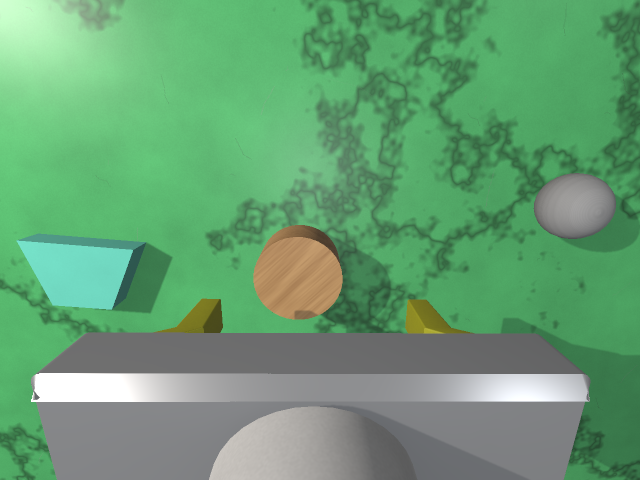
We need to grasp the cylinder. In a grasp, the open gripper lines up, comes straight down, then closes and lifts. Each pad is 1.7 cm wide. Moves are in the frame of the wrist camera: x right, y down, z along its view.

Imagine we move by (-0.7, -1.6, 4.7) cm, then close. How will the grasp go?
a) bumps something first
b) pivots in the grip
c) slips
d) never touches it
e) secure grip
e

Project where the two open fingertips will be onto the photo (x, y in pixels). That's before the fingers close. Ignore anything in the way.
(232, 273) and (377, 273)

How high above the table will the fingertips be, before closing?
1.8 cm
